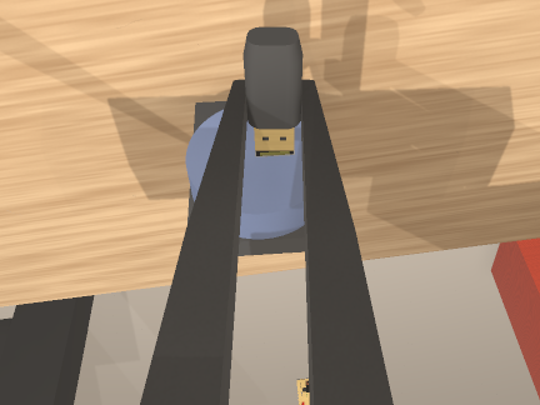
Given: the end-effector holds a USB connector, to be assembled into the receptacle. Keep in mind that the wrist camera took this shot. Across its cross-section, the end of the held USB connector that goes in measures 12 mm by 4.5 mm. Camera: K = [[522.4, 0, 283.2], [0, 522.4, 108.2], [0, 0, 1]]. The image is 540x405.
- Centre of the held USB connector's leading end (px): x=274, y=145
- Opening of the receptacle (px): x=274, y=149
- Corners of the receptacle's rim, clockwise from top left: x=255, y=145, x=292, y=143, x=294, y=154, x=256, y=156
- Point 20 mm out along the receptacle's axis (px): x=273, y=106
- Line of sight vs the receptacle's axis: 40°
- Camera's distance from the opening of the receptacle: 17.0 cm
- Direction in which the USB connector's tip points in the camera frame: [0.00, 0.70, 0.71]
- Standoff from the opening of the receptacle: 6 mm
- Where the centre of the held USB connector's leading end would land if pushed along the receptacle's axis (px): x=274, y=157
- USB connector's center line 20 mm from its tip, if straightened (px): x=273, y=99
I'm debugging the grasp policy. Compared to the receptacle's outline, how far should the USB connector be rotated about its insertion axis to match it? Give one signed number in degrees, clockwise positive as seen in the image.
-4°
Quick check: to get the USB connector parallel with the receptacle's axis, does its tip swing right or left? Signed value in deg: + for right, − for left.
0
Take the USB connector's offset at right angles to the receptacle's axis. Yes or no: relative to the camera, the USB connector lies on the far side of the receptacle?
No
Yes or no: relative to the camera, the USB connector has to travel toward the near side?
No
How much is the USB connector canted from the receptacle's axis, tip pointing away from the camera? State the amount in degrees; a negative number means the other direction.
0
